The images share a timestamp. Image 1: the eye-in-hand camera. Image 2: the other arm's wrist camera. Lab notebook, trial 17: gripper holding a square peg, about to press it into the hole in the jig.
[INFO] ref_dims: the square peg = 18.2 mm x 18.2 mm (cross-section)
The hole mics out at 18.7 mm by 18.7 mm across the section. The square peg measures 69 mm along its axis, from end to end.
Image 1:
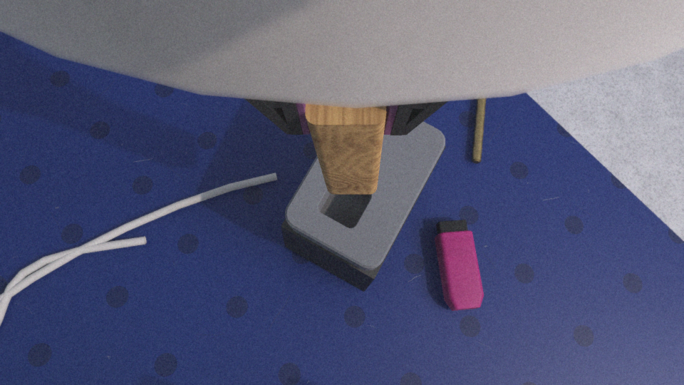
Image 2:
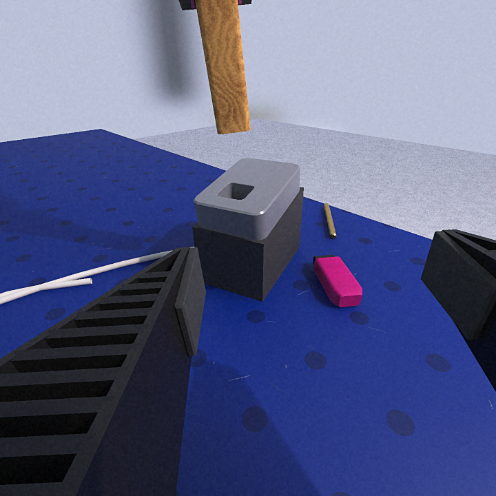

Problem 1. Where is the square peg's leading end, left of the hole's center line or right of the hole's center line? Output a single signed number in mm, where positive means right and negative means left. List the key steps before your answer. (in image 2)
Tip at (233, 127), hole at (235, 190)
Gap along the axis ≈ 36.6 mm
Pushed straight in, it lands at (239, 186)
Its miss has a component of 4.3 px right
Scale that way ≈ 1.59 px/mm
Offset = 4.3 / 1.59 = 2.7 mm
Answer: 2.7
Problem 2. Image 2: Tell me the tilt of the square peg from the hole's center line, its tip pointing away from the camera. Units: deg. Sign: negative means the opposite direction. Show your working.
If it were straight, the square peg would be seen about 73° from end-on
It's seen about 74° from end-on
Its rear end leans 74 - 73 = 1° away from the camera, so its tip points towards the camera
Answer: -1
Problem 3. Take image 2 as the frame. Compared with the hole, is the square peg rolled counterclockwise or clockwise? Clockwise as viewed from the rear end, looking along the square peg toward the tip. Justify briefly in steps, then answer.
Across its tip, its midline runs from (217, 129) to (250, 125)
Matched to the hole, that would run from (220, 127) to (248, 128)
So it's rolled about 29° counterclockwise
Answer: counterclockwise
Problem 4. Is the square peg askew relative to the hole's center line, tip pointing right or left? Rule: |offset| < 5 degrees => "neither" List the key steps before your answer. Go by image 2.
Tip at (233, 127)
50 mm back along its center line: (219, 16)
If it were straight, that would be at (222, 16)
The difference has a component of 3.9 px left
At about 2.17 px/mm, that's 3.9 / 2.17 = 1.8 mm
Its rear end leans asin(1.8 / 50) = 2° that way, so its tip points right
Answer: neither
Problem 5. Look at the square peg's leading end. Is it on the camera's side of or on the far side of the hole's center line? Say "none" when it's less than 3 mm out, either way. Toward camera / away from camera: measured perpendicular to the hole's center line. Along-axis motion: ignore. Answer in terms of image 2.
far side
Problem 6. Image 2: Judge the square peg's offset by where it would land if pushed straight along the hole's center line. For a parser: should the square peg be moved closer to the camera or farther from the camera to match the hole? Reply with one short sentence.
It should be moved closer to the camera.
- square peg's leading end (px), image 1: (351, 170)
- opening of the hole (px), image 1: (344, 201)
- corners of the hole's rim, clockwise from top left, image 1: (336, 173), (373, 193), (352, 230), (315, 209)
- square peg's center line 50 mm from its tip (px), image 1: (348, 118)
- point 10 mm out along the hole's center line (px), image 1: (344, 196)
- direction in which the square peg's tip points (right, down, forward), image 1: [0.04, 0.23, 0.97]
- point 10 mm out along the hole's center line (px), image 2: (234, 175)
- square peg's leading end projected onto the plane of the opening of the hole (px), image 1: (350, 191)
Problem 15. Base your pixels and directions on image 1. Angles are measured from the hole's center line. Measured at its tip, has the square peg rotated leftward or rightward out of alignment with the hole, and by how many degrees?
Rightward, 2°
